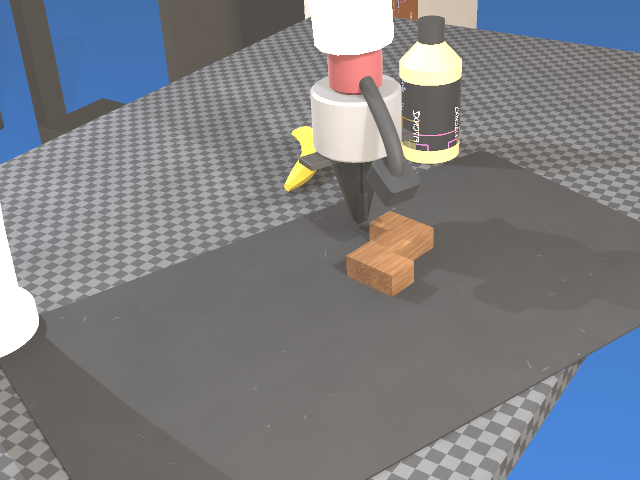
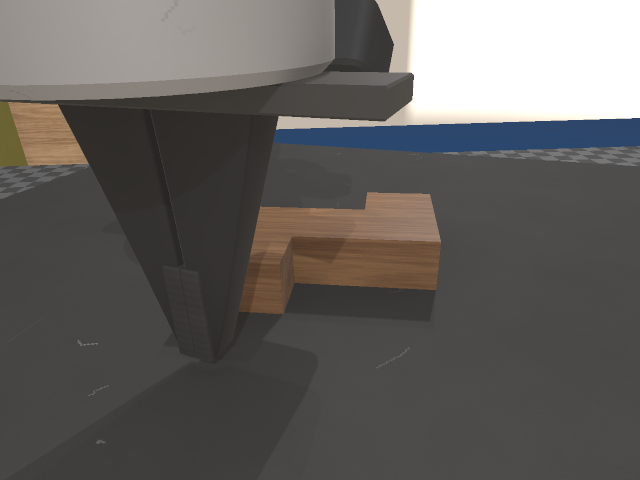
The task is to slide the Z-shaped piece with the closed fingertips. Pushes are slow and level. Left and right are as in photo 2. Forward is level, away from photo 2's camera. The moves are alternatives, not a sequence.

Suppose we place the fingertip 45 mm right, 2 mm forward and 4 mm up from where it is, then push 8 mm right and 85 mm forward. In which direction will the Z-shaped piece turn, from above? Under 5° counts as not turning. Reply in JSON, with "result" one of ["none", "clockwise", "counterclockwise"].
{"result": "counterclockwise"}

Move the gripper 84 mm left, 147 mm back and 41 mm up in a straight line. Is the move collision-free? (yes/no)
yes

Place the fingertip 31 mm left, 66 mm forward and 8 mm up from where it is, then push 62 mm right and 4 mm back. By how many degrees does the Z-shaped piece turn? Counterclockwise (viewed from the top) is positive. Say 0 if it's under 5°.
0

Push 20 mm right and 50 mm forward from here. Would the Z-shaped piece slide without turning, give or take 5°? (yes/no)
no

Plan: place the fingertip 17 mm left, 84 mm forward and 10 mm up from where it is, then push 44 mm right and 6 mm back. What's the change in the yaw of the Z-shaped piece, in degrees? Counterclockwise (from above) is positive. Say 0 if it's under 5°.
-16

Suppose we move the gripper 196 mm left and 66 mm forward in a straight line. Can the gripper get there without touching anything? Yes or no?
Yes

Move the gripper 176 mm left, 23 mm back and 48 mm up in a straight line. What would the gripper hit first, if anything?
The bottle

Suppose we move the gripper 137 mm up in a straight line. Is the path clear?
Yes

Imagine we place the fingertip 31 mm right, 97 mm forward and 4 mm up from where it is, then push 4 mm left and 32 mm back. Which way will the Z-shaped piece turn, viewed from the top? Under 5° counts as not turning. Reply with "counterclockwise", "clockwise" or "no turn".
counterclockwise

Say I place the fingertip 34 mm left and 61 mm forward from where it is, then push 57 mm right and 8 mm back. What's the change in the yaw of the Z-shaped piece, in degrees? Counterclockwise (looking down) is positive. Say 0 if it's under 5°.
9
